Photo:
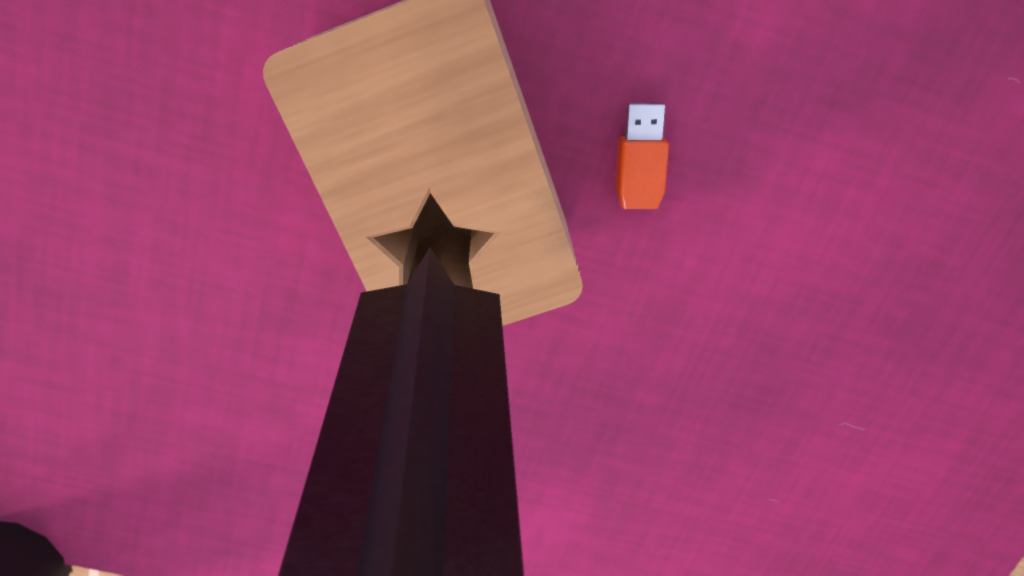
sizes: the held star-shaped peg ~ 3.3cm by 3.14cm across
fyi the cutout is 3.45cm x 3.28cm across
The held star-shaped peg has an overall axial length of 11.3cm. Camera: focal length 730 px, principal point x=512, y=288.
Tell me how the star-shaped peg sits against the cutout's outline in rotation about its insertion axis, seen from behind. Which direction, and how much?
Clockwise, 4 degrees
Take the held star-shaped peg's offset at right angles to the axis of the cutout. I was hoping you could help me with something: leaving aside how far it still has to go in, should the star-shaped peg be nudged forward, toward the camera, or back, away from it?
forward
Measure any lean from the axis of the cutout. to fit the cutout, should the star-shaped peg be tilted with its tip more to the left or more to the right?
right
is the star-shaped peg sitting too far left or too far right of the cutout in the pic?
too far right
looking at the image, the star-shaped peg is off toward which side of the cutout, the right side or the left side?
the right side
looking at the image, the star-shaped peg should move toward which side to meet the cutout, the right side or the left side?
the left side
